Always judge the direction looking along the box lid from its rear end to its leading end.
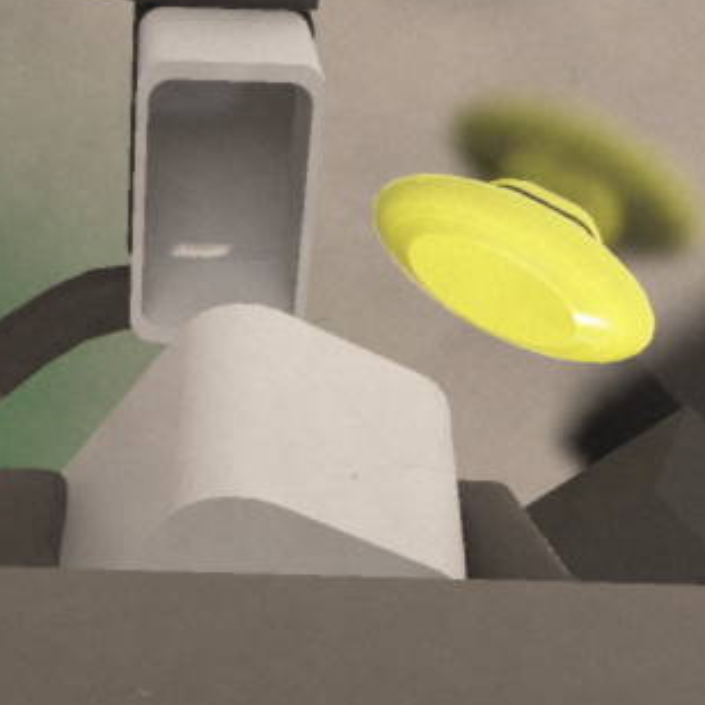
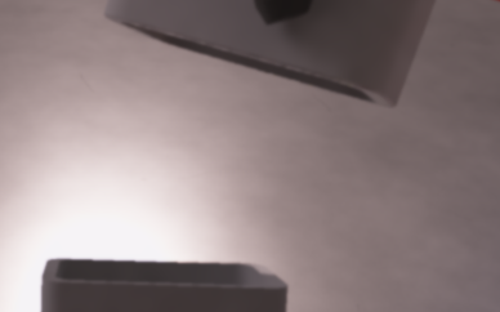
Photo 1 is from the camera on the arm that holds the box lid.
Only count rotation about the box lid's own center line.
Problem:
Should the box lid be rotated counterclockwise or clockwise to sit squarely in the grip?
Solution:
Counterclockwise
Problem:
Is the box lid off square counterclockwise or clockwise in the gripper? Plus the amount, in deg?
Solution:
27 degrees clockwise
